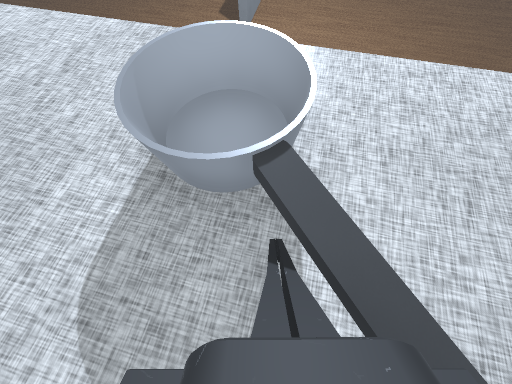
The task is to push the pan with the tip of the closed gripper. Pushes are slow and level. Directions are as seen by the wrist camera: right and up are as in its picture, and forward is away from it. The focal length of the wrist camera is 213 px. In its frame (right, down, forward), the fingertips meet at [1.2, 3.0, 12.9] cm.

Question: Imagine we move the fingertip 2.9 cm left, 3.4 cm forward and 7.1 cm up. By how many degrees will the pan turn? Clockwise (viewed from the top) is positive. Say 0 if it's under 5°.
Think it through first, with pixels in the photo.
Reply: The push goes from [275, 241] to [233, 137].
In the photo, it goes mostly up.
The center of mass is at [230, 124]. Projected to the push's height, it's at [231, 131].
The push's line passes through the center of mass.
Pushing up, through the center of mass, slides it with almost no turn.
Answer: 0
